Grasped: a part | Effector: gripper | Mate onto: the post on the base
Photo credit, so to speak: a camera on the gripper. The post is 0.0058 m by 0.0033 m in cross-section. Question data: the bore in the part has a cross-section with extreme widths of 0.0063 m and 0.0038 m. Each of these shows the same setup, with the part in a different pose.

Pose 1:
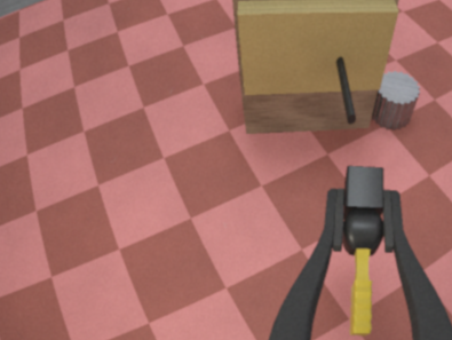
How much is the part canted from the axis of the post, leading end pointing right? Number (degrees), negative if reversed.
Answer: 11
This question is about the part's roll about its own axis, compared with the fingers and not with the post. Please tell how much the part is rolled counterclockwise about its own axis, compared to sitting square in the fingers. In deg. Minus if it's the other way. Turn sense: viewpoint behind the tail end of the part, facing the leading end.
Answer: -4
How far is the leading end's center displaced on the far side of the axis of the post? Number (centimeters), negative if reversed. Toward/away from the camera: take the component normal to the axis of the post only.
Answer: -0.01
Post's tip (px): (351, 119)

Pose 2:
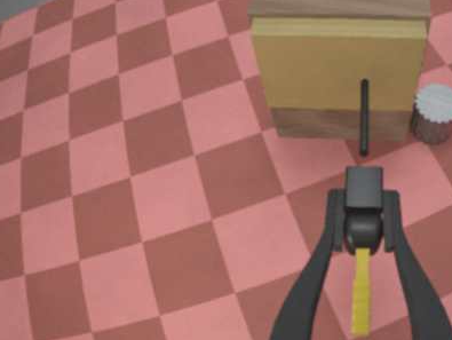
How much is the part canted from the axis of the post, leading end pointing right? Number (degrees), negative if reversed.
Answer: 0
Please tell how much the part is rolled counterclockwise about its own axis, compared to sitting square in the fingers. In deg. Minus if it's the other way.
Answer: 0
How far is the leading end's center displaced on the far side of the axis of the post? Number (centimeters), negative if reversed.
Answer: 0.00
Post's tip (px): (364, 153)

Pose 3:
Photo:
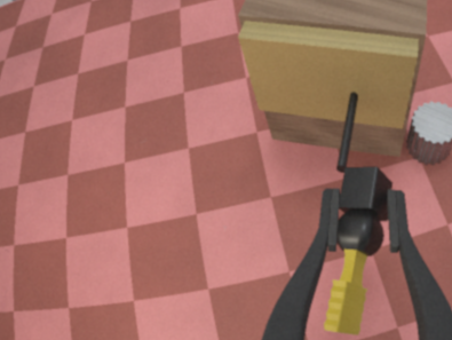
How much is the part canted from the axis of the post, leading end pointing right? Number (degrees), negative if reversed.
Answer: 1
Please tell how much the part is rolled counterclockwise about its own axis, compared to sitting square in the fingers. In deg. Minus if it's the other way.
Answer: 26
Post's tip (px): (341, 169)

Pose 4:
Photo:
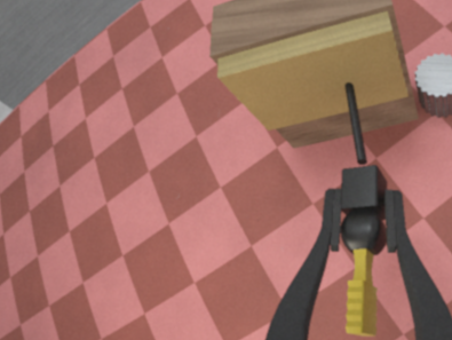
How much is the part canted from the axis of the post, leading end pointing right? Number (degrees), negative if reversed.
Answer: 9
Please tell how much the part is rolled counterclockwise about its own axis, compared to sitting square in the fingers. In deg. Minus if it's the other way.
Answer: 19
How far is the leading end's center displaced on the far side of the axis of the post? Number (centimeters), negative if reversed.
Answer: 0.15
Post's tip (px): (362, 162)

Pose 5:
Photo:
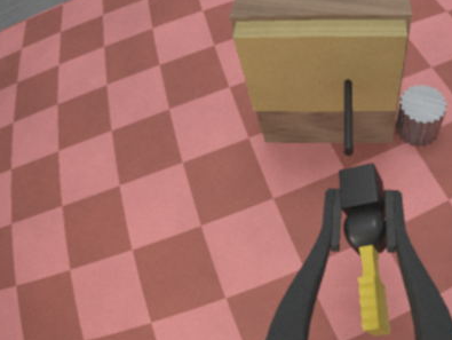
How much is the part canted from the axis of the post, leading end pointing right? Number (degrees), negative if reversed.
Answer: -4
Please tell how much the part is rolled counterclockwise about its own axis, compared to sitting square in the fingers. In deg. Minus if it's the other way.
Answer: 17
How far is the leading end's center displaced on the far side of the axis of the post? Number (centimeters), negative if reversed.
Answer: 0.03
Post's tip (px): (348, 152)

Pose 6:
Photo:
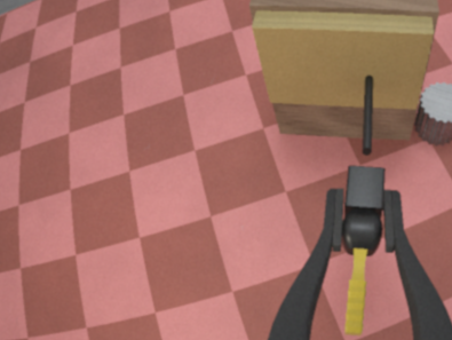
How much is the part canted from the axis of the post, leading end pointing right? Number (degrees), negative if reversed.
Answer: 2
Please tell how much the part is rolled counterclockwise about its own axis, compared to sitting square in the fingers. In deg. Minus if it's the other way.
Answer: 0
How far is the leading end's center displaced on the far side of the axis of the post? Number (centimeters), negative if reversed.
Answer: 0.40
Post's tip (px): (366, 151)

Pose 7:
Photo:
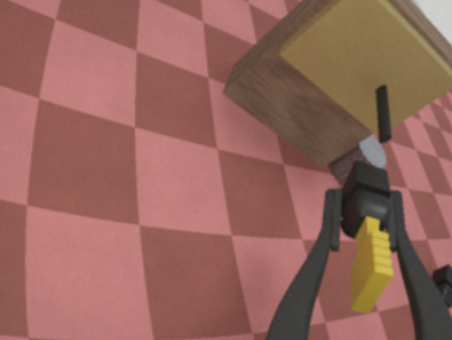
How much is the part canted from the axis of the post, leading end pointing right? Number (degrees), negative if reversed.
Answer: -2
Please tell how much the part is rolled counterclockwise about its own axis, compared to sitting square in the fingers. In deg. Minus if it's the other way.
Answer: -20
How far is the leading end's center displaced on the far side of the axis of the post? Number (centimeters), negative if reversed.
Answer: 0.42
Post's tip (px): (385, 138)

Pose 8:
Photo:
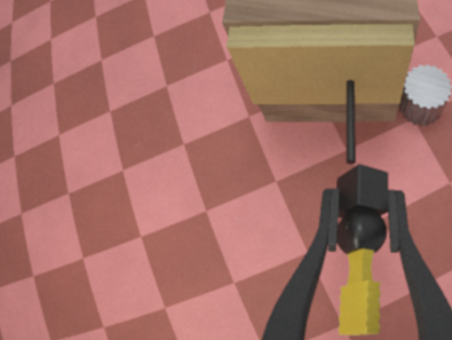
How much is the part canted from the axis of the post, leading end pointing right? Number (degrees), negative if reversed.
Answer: 2
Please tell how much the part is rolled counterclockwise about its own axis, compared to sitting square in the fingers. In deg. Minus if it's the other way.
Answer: -31
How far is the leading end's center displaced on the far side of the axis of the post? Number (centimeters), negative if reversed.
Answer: -0.15
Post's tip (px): (351, 162)
